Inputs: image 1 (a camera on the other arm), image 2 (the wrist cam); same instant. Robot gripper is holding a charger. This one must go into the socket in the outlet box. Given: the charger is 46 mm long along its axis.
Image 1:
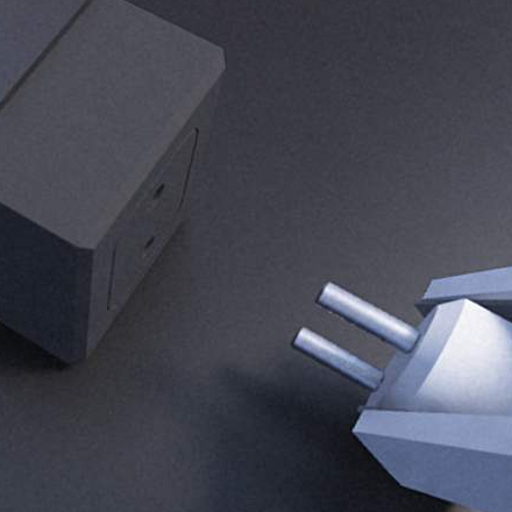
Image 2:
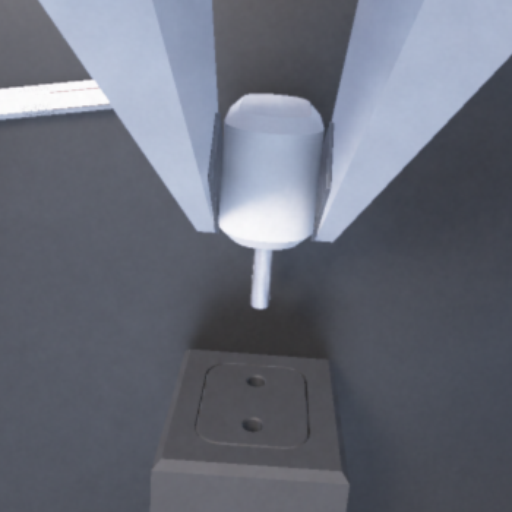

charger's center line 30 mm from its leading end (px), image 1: (469, 405)
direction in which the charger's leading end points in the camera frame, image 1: [-0.83, -0.48, 0.27]
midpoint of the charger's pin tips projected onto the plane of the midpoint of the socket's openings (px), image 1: (152, 228)
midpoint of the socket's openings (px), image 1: (151, 224)
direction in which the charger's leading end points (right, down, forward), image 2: [-0.08, 0.95, 0.31]
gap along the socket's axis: 0.0315 m
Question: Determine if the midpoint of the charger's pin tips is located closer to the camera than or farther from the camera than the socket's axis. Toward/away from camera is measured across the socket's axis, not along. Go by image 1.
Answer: farther
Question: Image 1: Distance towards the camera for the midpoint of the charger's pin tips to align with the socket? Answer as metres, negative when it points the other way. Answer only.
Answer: 0.0025
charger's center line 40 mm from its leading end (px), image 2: (273, 131)
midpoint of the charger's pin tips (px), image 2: (261, 288)
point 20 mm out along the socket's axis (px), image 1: (248, 279)
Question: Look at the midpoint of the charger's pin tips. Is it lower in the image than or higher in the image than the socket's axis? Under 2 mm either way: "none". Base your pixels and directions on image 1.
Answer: none
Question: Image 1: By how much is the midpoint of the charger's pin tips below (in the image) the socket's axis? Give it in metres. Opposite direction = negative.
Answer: 0.0005
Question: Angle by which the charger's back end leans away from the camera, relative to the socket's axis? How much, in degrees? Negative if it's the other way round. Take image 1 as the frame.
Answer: 0
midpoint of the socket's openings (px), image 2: (254, 401)
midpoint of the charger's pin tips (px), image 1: (306, 314)
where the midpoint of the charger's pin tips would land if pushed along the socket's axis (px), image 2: (252, 395)
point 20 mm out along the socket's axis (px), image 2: (260, 334)
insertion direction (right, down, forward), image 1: [-0.83, -0.49, 0.26]
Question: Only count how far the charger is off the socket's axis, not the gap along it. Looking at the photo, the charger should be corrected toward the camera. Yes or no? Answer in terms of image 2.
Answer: Yes
